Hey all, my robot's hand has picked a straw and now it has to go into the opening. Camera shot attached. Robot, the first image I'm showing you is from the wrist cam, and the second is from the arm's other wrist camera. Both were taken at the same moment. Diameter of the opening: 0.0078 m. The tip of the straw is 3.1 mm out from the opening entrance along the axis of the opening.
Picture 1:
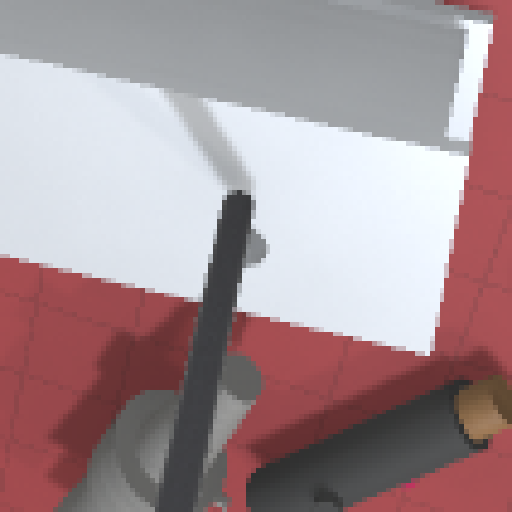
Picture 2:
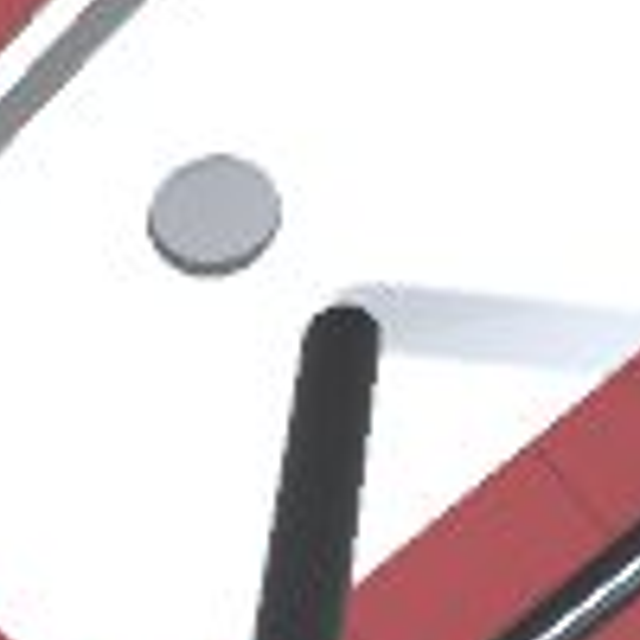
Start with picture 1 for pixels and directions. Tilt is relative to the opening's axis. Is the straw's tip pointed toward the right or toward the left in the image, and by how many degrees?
Toward the left, 6°
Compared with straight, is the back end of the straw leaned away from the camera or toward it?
Toward the camera
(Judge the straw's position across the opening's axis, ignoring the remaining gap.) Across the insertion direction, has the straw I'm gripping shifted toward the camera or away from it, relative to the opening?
It has shifted toward the camera.
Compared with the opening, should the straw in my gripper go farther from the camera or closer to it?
It should go farther from the camera.
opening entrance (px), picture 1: x=240, y=245
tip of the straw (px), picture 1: x=238, y=204
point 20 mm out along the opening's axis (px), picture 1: x=200, y=356
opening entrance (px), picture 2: x=213, y=217
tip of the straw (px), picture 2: x=341, y=338
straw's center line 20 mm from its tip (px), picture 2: x=316, y=509
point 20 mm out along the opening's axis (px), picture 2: x=202, y=341
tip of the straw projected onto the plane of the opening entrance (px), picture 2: x=341, y=319
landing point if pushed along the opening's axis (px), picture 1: x=244, y=188
